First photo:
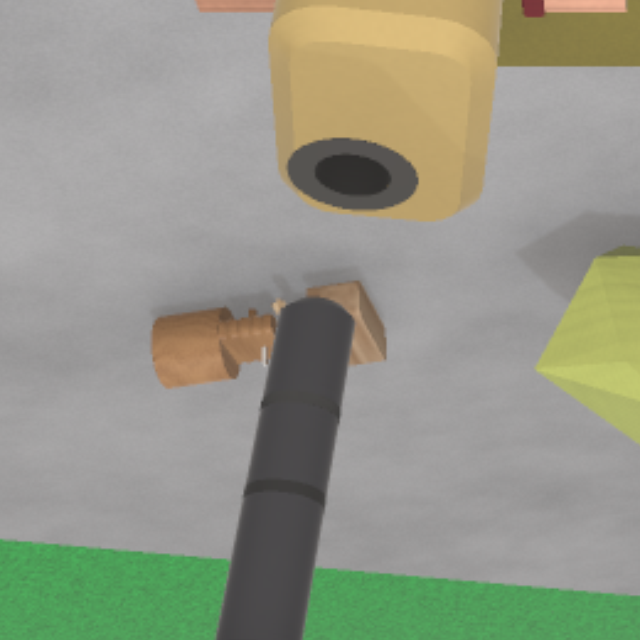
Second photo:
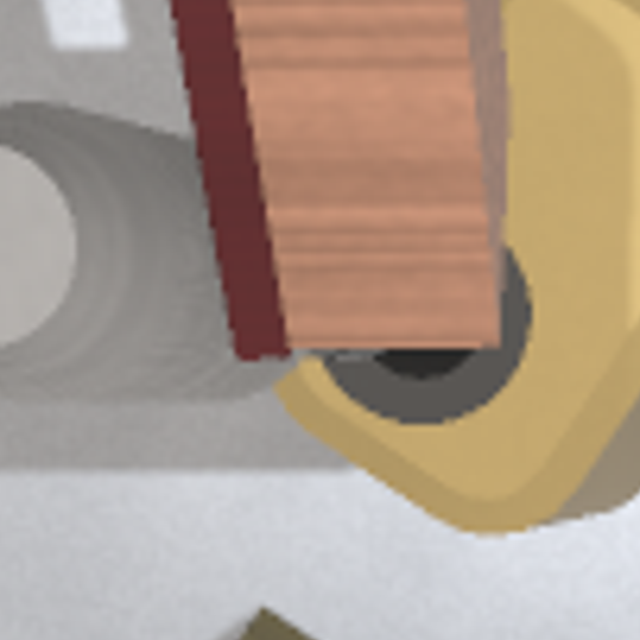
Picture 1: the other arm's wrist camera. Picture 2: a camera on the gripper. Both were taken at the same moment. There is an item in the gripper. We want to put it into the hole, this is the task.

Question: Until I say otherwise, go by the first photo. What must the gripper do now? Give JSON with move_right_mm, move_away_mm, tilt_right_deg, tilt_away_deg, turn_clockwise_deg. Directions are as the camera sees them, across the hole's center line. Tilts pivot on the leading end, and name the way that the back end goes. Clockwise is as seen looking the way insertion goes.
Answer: {"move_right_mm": 1.2, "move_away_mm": -0.2, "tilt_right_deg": 2, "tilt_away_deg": -1, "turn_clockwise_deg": 0}
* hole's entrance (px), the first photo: [353, 175]
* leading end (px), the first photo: [319, 309]
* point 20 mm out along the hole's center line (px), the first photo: [323, 377]
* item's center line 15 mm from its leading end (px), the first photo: [288, 476]
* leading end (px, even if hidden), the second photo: [355, 294]
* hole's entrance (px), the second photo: [420, 313]
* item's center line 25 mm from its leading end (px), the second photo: [234, 279]
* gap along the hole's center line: 13.7 mm
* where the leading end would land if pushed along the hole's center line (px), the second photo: [400, 302]
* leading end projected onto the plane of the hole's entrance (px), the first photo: [339, 174]
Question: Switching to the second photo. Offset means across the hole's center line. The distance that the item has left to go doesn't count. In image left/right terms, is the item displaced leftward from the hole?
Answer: Yes
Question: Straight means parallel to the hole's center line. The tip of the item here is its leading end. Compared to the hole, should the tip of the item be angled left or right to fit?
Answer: Left.
